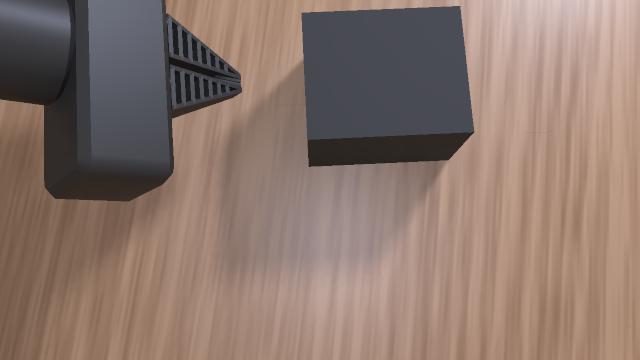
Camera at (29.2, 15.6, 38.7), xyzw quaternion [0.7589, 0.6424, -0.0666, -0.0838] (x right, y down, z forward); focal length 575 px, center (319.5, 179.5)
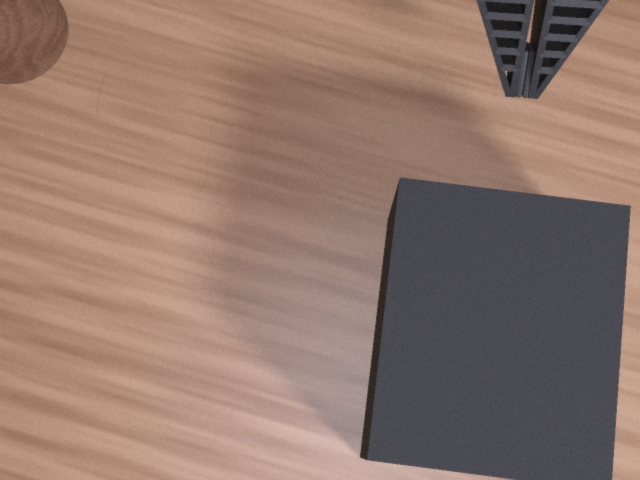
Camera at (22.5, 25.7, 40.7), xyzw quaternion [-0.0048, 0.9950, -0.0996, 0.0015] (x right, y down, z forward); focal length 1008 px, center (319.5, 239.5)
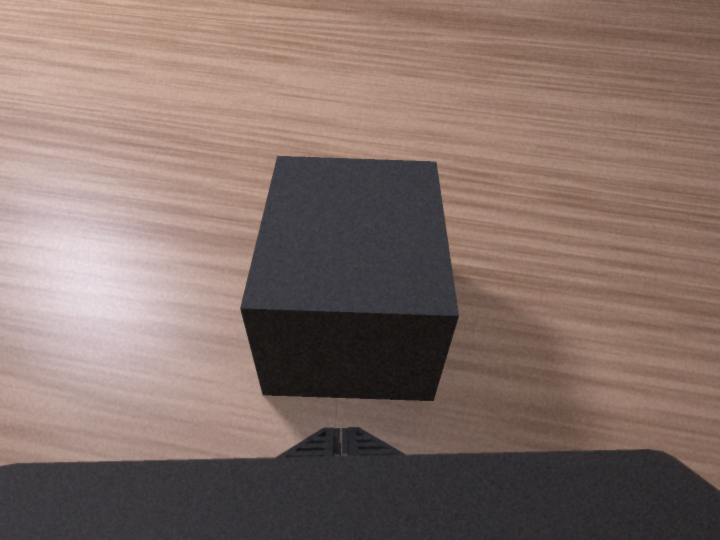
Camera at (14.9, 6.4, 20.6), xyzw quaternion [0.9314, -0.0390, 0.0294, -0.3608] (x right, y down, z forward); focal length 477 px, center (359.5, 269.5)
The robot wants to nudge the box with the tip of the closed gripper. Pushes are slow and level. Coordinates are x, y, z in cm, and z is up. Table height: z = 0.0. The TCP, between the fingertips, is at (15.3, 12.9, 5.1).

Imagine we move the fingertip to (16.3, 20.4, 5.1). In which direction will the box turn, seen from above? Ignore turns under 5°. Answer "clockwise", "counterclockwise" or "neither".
neither

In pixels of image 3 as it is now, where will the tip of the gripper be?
(351, 273)

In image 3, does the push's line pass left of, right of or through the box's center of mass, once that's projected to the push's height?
Through it

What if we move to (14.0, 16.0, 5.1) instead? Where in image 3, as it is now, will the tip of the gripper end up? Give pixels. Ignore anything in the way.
(301, 363)

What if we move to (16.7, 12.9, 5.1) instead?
(381, 439)

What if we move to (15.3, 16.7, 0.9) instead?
(335, 397)

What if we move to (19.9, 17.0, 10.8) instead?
(480, 223)

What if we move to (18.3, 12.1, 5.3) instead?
(434, 456)

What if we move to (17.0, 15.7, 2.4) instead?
(378, 399)

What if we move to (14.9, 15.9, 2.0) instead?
(327, 401)
